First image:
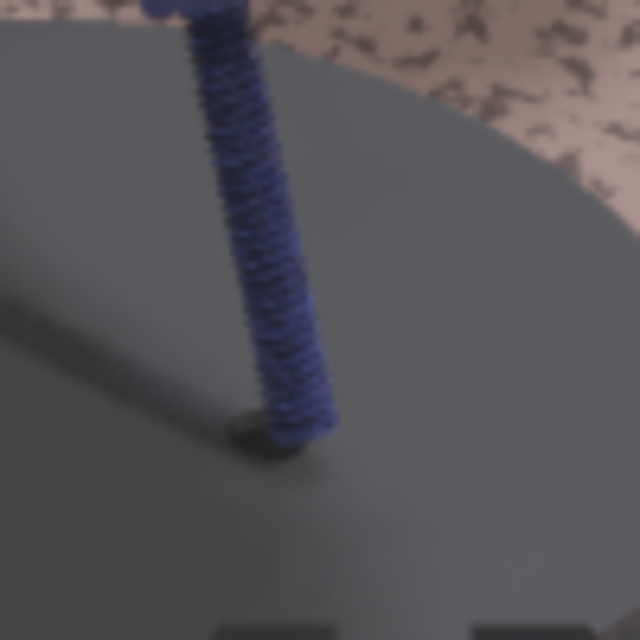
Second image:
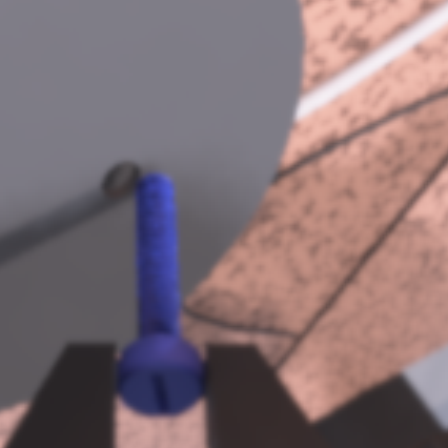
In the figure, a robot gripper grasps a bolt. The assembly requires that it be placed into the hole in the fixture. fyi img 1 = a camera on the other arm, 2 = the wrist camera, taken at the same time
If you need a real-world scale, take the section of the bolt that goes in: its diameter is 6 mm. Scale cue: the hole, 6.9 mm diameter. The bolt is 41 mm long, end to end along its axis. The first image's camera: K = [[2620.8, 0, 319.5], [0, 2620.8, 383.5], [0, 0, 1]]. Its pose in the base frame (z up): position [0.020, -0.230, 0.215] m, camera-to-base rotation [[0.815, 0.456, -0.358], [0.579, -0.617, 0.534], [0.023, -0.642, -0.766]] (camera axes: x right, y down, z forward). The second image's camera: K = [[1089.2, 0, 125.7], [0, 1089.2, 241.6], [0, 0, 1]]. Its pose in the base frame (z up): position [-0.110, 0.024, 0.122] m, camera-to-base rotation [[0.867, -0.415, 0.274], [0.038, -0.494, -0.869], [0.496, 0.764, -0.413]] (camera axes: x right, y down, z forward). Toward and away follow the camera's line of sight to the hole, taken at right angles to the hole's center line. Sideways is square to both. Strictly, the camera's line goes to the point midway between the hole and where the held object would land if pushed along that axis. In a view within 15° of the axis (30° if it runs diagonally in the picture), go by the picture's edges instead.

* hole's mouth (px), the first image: (267, 434)
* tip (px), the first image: (304, 432)
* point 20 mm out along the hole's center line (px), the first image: (308, 237)
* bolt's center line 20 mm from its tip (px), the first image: (255, 199)
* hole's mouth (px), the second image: (121, 179)
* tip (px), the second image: (154, 187)
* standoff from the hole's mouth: 3.3 mm
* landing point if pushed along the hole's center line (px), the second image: (144, 175)
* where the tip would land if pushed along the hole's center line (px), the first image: (298, 463)

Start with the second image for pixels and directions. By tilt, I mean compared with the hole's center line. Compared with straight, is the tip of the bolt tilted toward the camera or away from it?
The tip is tilted 16° away from the camera.

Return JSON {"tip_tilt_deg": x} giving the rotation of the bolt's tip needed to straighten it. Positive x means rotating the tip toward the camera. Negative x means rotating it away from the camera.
{"tip_tilt_deg": 16}

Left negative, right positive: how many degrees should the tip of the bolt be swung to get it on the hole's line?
-24°

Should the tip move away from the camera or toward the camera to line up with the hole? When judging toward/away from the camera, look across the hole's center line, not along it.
toward

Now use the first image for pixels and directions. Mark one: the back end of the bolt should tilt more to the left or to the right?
right

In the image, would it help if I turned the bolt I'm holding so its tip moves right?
No

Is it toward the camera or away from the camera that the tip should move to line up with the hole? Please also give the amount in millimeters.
2.9 mm away
